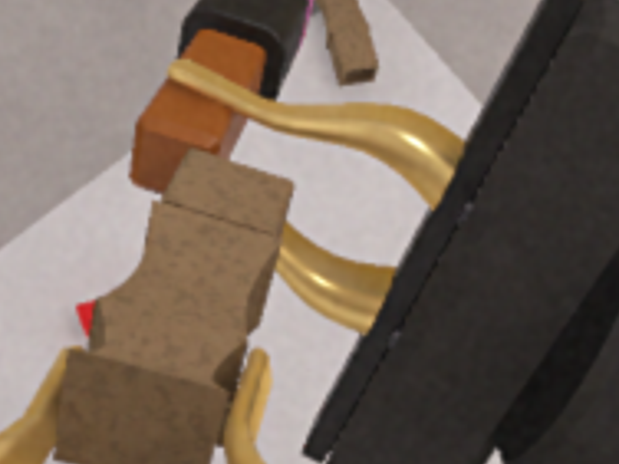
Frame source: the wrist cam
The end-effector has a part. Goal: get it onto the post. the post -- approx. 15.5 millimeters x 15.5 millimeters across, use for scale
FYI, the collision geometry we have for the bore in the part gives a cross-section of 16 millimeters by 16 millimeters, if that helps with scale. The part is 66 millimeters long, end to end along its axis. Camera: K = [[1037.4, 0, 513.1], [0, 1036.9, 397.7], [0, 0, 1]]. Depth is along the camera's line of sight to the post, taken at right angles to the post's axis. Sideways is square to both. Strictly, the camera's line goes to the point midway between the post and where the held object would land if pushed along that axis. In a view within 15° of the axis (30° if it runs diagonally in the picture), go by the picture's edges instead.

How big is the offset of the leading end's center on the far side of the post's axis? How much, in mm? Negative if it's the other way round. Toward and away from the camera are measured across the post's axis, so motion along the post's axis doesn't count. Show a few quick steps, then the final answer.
Leading end at (232, 209), post at (171, 166)
Gap along the axis ≈ 2.8 mm
Pushed straight on, it lands at (235, 203)
Its miss has a component of 3.9 px to the far side
Scale that way ≈ 4.59 px/mm
Offset = 3.9 / 4.59 = 0.8 mm
Final answer: +0.8
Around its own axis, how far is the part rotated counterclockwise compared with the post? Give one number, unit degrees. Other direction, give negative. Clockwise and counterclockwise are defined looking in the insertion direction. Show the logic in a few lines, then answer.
Across its leading end, its midline runs from (178, 193) to (284, 226)
Matched to the post, that would run from (178, 194) to (284, 225)
So it's rolled about 1° clockwise
Final answer: -1
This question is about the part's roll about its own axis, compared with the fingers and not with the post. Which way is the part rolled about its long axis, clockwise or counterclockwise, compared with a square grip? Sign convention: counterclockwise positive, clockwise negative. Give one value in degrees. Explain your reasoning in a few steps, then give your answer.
Across its leading end, its midline runs from (178, 193) to (284, 226)
Square in the fingers, that would run from (178, 209) to (285, 210)
So it's rolled about 19° clockwise
Final answer: -19
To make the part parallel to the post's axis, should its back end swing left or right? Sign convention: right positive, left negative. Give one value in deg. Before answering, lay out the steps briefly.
Leading end at (232, 209)
50 mm back along its center line: (167, 361)
If it were straight, that would be at (167, 361)
The difference has a component of 0.0 px right
At about 6.91 px/mm, that's 0.0 / 6.91 = 0.0 mm
Its back end leans asin(0.0 / 50) = 0° that way
Final answer: 0
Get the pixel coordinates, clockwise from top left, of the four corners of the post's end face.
(144, 129), (207, 148), (197, 201), (136, 183)
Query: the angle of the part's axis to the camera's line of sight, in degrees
30°
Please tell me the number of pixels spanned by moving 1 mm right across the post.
5.7
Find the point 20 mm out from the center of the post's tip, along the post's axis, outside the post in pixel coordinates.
(143, 215)
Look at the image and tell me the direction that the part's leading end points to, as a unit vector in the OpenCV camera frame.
[-0.02, -0.60, 0.80]
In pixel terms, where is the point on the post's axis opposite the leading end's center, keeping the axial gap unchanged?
(168, 172)
